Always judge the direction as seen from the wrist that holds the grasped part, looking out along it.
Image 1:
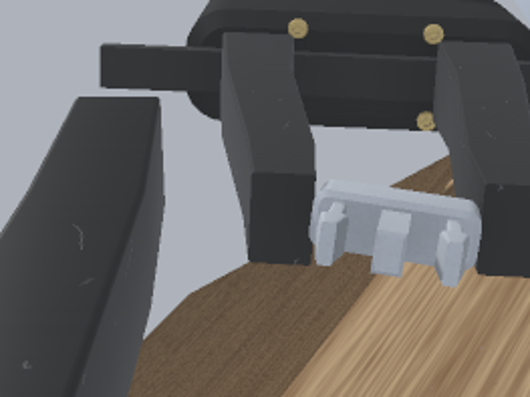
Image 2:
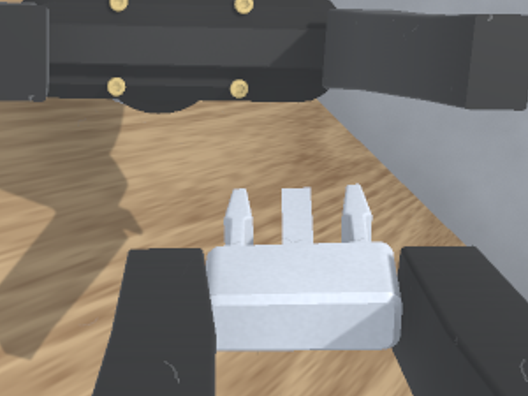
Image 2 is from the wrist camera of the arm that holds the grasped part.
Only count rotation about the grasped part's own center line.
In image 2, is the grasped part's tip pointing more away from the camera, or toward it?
Away
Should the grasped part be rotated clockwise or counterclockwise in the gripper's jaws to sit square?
Clockwise
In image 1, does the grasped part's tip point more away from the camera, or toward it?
Toward
